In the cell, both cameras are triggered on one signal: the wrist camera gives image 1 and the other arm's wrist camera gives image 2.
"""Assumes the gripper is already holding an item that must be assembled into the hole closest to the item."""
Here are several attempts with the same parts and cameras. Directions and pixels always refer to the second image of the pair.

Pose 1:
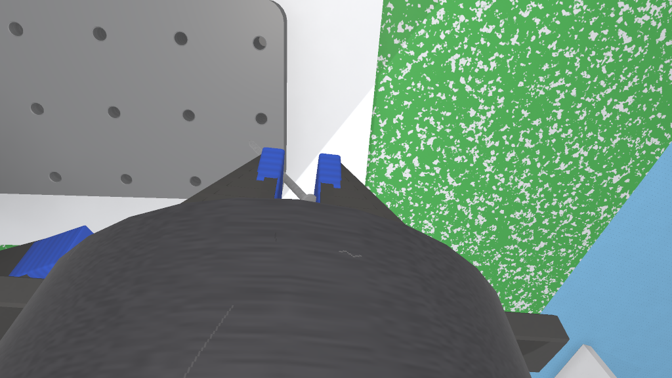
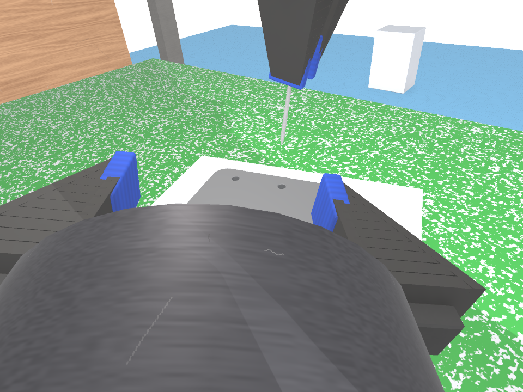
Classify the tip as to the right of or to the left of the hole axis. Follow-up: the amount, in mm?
0.6 mm right

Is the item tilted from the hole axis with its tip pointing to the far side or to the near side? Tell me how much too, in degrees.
24° to the near side

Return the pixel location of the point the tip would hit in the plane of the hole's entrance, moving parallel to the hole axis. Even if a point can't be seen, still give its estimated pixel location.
(282, 187)

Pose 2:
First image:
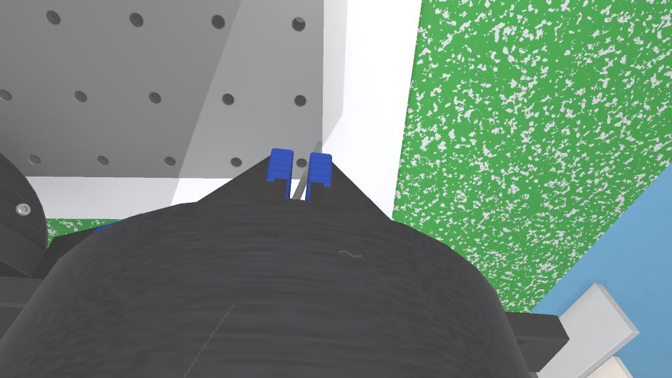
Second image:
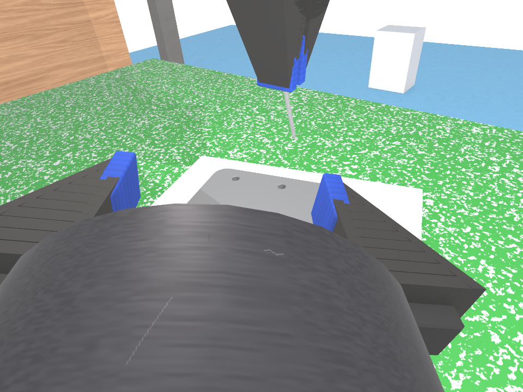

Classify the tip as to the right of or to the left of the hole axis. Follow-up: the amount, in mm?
7.8 mm right

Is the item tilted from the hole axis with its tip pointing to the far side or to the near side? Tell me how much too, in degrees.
5° to the far side

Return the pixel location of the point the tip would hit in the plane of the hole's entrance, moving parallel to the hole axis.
(294, 179)
